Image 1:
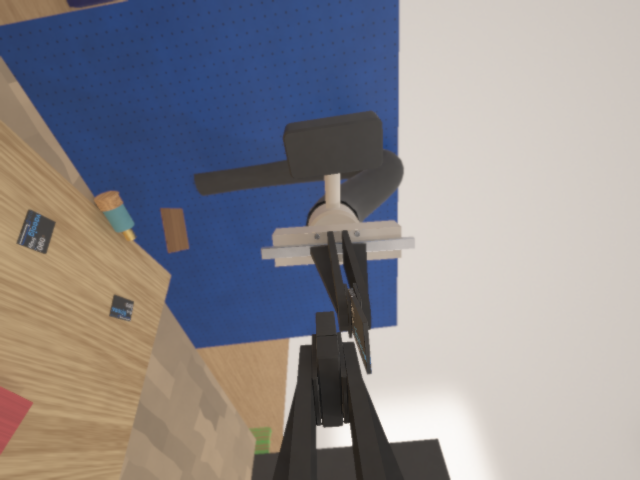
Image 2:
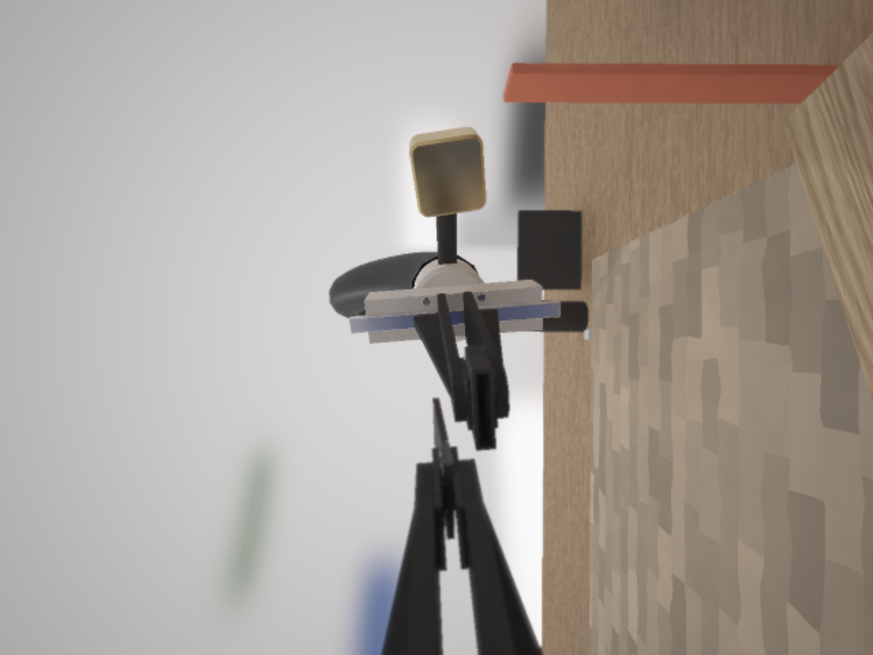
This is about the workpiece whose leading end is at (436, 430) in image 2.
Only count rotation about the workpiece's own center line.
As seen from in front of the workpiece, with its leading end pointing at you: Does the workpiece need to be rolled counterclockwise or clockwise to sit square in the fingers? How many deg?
clockwise, 3 degrees
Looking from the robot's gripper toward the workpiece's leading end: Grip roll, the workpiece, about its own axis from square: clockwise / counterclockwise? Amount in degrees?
clockwise, 3 degrees
